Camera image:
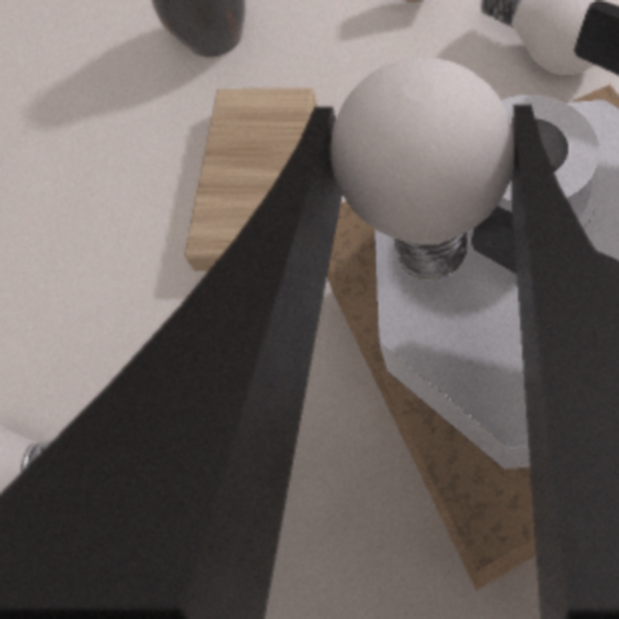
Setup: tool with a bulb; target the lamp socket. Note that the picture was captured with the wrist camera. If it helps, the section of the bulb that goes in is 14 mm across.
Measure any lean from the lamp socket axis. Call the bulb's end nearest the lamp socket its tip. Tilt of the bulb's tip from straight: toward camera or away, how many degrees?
Toward, 3°

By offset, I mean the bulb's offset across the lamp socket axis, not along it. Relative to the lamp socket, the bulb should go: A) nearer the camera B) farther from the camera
B

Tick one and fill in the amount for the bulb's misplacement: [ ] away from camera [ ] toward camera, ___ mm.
Toward camera, 25.9 mm

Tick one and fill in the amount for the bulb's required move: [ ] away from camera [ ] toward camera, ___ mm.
Away from camera, 25.9 mm

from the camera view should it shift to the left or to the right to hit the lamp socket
to the right
